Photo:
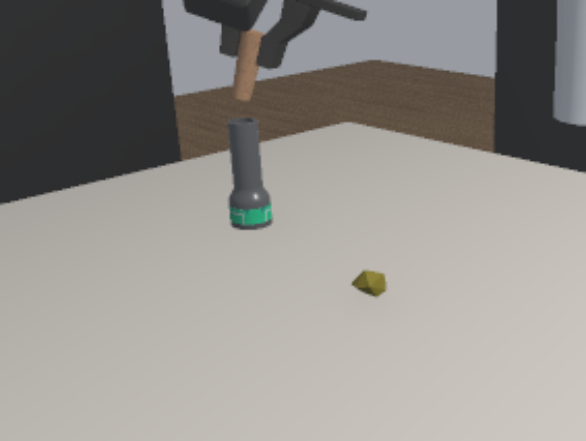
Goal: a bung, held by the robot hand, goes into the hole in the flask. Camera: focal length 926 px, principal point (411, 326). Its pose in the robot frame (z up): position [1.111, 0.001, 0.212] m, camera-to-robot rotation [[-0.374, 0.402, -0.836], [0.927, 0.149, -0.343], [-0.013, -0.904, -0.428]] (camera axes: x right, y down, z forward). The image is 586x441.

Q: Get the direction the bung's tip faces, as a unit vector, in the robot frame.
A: [0.14, -0.25, -0.96]
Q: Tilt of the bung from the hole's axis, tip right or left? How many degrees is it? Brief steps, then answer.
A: Tip at (240, 97)
30 mm back along its center line: (250, 52)
If it were straight, that would be at (236, 51)
The difference has a component of 13.6 px right
At about 1.55 px/mm, that's 13.6 / 1.55 = 8.8 mm
Its back end leans asin(8.8 / 30) = 17° that way, so its tip points left
Answer: left, 17 degrees
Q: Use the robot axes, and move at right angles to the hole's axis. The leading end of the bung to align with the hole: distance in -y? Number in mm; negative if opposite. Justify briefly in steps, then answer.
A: Move right ≈ -0.3 mm, along [-0.54, 0.84, 0.00]
Move away from the camera ≈ -0.8 mm, along [-0.84, -0.54, 0.00]
y: -0.3 × 0.84 + -0.8 × -0.54 = 0.2 mm
Answer: -0.2
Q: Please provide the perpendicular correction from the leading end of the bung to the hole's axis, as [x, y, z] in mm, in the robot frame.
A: [0.8, 0.2, 0.0]
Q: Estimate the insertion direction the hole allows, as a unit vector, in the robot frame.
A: [0.00, 0.00, -1.00]
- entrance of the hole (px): (242, 120)
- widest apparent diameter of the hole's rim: 24 px
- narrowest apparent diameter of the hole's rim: 5 px
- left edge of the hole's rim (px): (230, 121)
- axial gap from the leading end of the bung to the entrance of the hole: 15.1 mm
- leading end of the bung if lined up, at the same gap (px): (240, 98)
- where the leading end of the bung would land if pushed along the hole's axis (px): (242, 120)
